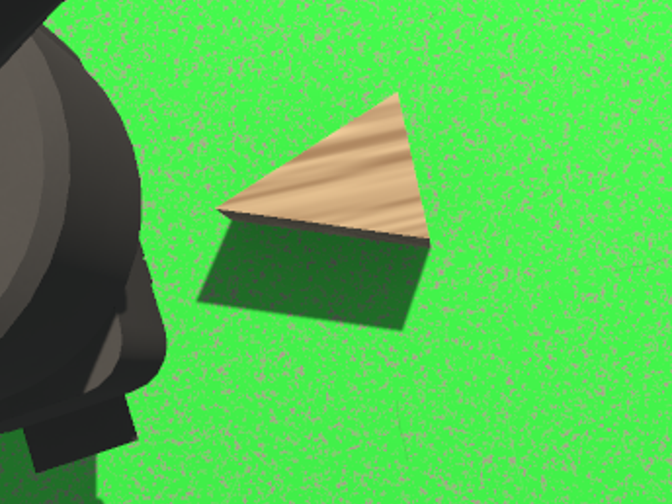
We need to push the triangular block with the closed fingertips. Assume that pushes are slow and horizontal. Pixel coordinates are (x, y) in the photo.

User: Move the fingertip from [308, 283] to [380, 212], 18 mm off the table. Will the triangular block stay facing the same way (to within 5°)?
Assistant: No.
